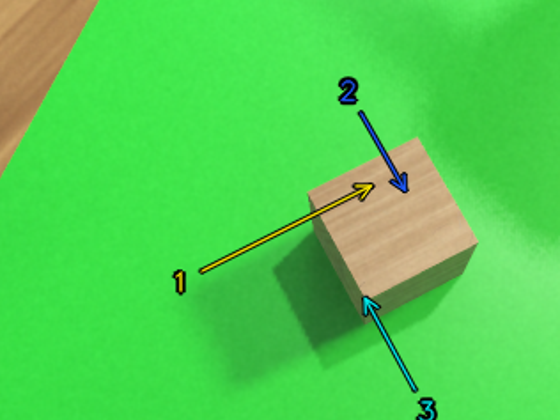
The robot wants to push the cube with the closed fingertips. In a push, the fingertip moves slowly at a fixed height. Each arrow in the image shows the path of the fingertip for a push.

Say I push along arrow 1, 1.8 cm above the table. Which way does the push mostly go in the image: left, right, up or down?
right

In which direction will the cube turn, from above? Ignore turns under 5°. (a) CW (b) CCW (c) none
a
